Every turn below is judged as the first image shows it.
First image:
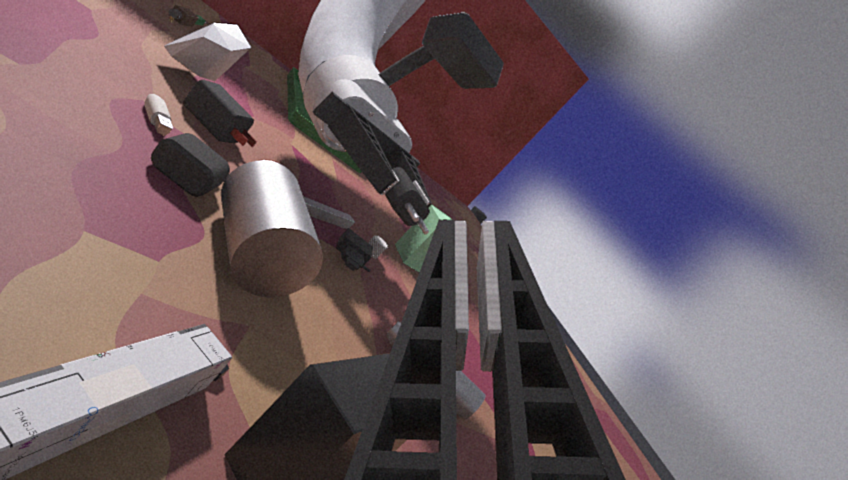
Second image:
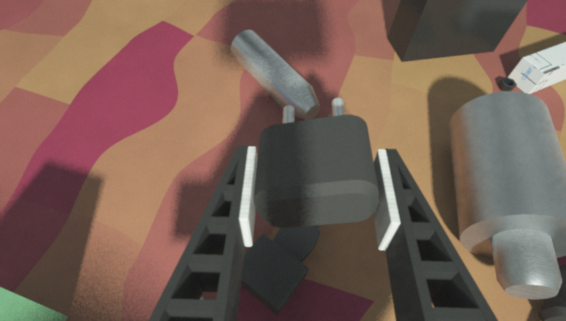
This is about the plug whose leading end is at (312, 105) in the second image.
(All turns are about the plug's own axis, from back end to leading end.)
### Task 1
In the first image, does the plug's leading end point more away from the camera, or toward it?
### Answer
Toward

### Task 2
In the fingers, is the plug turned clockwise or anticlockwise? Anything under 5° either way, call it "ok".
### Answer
Clockwise
